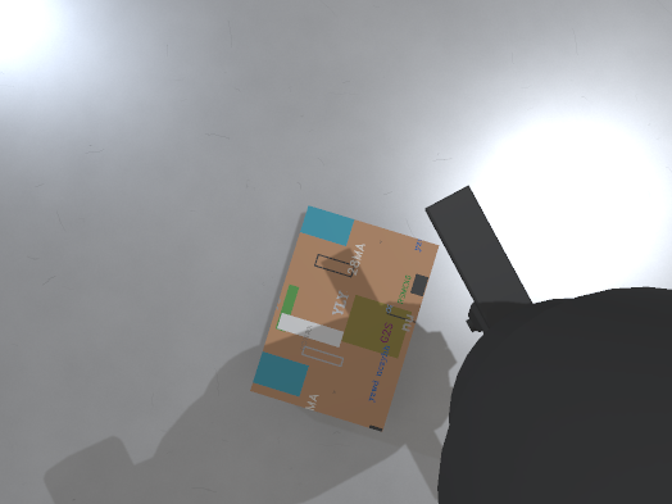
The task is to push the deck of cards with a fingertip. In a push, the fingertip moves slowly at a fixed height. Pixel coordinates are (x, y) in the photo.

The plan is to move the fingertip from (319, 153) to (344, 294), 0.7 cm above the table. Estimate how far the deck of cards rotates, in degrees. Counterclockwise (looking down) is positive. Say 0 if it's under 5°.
0
